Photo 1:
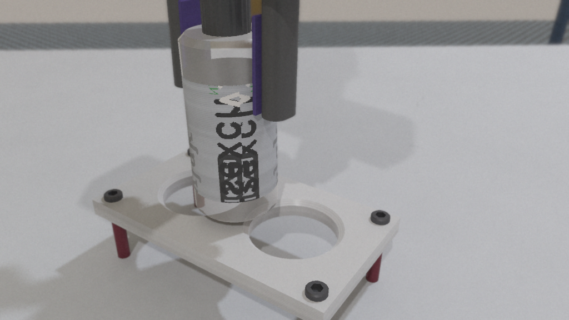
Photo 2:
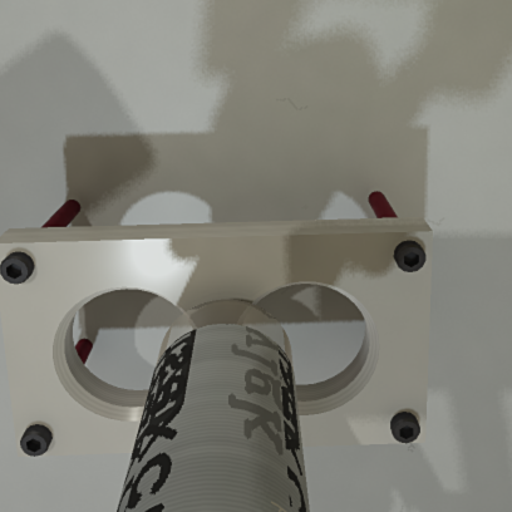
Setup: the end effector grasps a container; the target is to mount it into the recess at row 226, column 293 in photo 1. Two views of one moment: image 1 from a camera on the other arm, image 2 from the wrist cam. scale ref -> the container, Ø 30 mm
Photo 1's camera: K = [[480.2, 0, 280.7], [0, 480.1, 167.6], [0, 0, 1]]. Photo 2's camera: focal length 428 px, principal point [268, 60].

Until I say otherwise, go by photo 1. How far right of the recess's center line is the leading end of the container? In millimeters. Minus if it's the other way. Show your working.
Leading end at [237, 202], recess at [293, 226]
Gap along the axis ≈ 2.4 mm
Pushed straight in, it lands at [237, 207]
Its miss has a component of 56.2 px left
Scale that way ≈ 2.79 px/mm
Offset = 56.2 / 2.79 = 20.1 mm
Answer: -20.1
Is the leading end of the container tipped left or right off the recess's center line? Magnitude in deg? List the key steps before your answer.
Leading end at [237, 202]
50 mm back along its center line: [229, 68]
If it were straight, that would be at [232, 69]
The difference has a component of 2.9 px left
At about 3.17 px/mm, that's 2.9 / 3.17 = 0.9 mm
Its back end leans asin(0.9 / 50) = 1° that way, so its leading end points right
Answer: Right, 1°
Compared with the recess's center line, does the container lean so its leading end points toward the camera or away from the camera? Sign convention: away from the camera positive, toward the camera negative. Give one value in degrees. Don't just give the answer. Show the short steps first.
Leading end at [237, 202]
50 mm back along its center line: [229, 68]
If it were straight, that would be at [232, 69]
The difference has a component of 0.4 px away from the camera
At about 0.98 px/mm, that's 0.4 / 0.98 = 0.4 mm
Its back end leans asin(0.4 / 50) = 0° that way
Answer: 0
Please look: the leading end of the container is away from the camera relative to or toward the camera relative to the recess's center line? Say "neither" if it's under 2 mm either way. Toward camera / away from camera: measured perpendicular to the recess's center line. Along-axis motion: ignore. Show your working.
Photo 1: leading end at [237, 202], recess at [293, 226]
Photo 2: leading end at [226, 352], recess at [128, 355]
Let g be the gap along the axis, d the offset away from photo 1's camera, and s the offset to the right in photo 1
s ≈ -20.2 mm
In photo 1 it looks 8.1 mm out along the axis: 0.81 g + 0.58 d + 0.04 s = 8.1
In photo 2 it looks 20.9 mm across the axis (right is positive): 0.85 d - 0.53 s = 20.9
Solving: g = 2.4 mm, d = 12.0 mm
Answer: Away
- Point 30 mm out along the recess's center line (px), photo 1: [296, 149]
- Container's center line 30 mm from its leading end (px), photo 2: [215, 504]
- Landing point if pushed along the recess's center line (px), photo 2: [227, 344]
